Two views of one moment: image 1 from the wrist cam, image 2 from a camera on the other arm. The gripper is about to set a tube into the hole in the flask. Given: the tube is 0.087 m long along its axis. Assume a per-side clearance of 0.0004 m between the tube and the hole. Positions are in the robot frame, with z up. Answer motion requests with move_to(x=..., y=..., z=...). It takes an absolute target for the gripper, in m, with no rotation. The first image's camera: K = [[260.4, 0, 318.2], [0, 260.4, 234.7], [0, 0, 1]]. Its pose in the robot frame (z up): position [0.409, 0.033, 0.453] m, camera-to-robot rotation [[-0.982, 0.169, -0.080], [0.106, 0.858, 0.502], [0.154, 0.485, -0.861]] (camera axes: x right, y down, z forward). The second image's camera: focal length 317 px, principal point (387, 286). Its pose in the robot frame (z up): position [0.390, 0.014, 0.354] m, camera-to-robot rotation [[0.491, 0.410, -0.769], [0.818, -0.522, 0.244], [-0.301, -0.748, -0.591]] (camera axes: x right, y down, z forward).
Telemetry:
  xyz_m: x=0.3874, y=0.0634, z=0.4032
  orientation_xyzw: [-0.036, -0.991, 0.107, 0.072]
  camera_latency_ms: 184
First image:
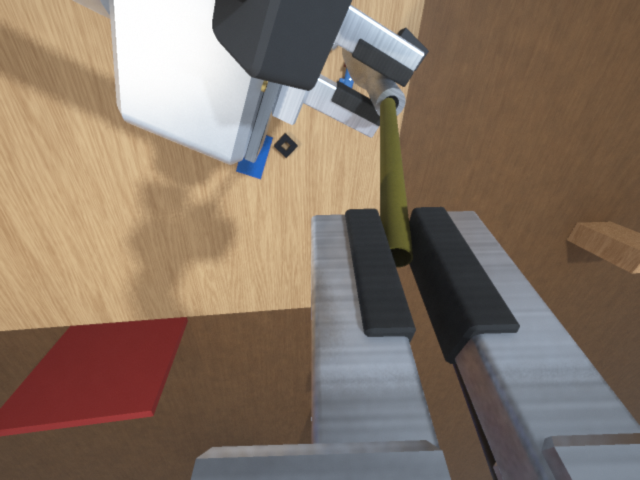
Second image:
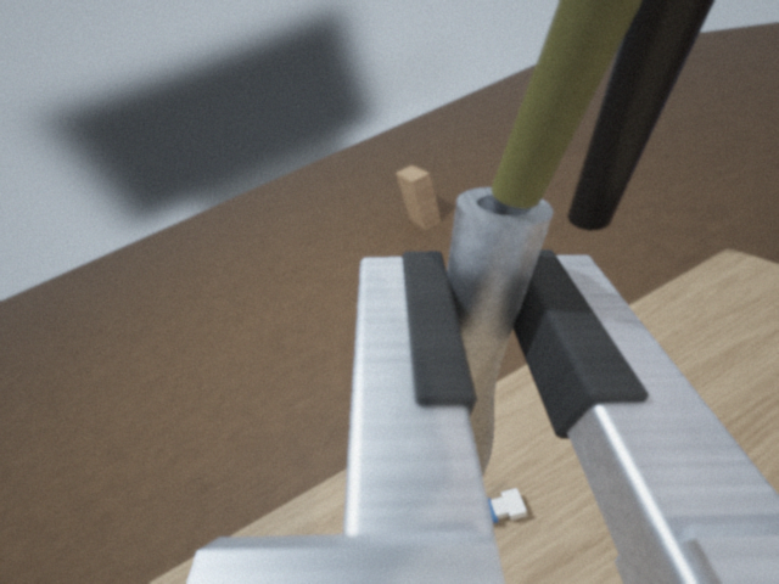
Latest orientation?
[-0.036, -0.991, 0.107, 0.072]

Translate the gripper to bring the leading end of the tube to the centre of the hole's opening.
move_to(x=0.3854, y=0.0631, z=0.4014)
